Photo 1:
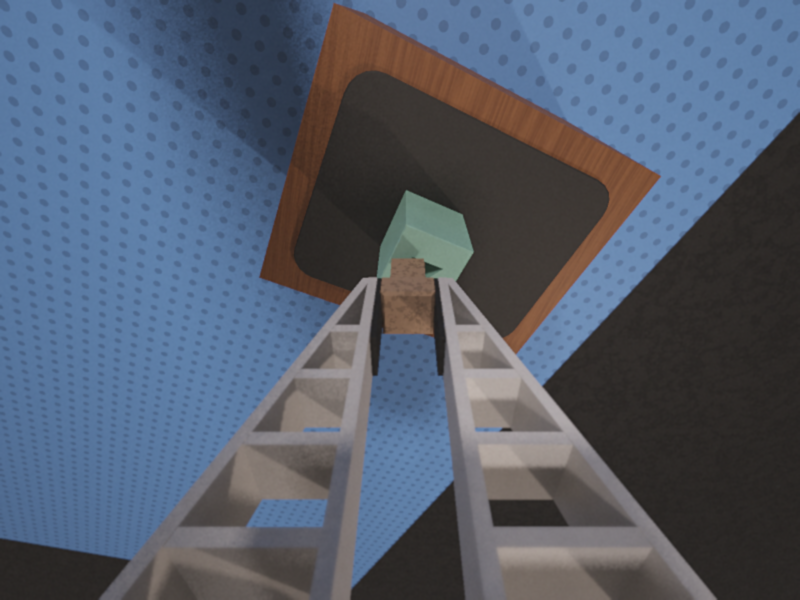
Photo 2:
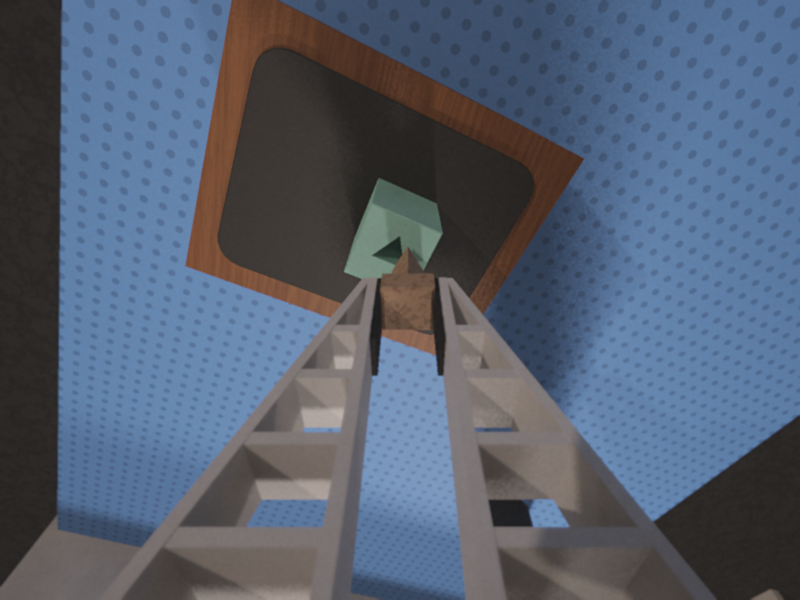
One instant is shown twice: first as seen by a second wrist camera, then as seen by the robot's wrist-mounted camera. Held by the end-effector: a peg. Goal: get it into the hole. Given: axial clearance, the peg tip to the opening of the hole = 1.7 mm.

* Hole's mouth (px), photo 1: (423, 270)
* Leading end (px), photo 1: (407, 266)
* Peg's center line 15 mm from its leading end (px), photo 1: (407, 288)
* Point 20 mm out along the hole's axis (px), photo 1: (425, 303)
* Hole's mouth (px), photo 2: (391, 253)
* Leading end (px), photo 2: (407, 262)
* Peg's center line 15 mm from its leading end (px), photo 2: (407, 284)
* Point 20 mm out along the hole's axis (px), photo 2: (389, 280)
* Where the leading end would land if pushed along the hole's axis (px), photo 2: (407, 260)
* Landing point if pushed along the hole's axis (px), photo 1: (407, 264)

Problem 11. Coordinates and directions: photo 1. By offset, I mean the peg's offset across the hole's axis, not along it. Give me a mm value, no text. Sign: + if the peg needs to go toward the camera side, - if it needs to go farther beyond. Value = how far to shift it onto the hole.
-3.0

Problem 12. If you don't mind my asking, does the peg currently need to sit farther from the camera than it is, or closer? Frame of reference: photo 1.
farther

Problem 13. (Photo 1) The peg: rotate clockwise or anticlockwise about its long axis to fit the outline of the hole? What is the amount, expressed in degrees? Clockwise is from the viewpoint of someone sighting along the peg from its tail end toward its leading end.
24 degrees clockwise

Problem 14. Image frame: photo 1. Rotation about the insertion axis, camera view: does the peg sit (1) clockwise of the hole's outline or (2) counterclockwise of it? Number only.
2

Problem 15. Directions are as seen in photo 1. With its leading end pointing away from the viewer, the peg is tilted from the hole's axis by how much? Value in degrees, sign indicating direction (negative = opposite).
+2

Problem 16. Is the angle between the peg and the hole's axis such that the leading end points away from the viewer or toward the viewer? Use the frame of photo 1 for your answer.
Away
